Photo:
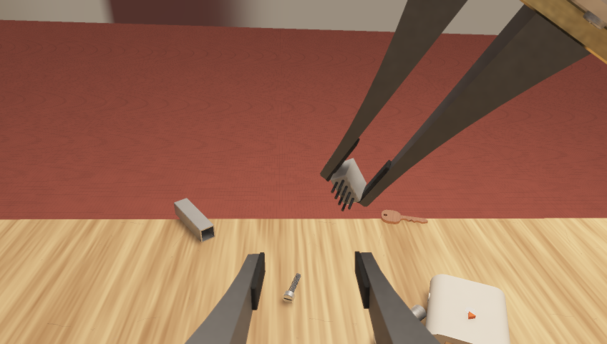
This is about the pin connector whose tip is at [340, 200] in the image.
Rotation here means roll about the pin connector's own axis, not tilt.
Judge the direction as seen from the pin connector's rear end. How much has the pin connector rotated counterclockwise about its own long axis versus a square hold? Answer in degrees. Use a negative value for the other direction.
+30
